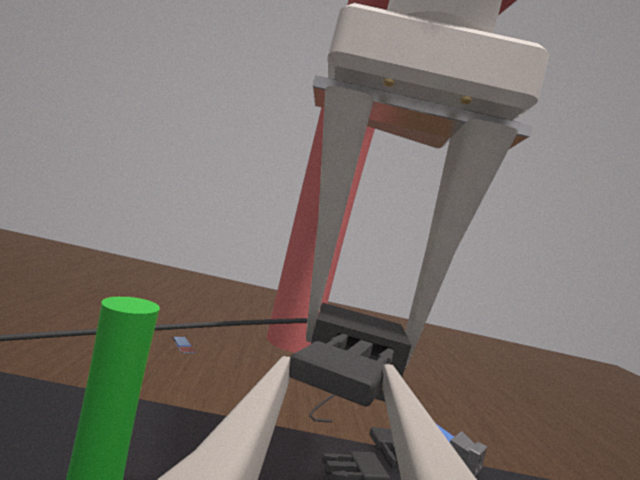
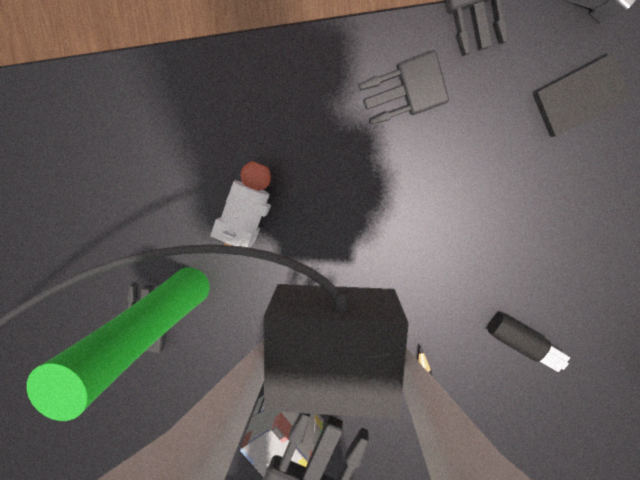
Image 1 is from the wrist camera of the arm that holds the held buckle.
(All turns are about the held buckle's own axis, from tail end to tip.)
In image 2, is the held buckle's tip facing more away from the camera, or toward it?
Toward
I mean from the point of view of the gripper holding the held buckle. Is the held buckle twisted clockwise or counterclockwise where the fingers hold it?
Clockwise
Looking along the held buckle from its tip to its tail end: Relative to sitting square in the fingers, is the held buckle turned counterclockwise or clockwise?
Counterclockwise
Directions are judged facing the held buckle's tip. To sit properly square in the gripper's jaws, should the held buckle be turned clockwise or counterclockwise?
Clockwise
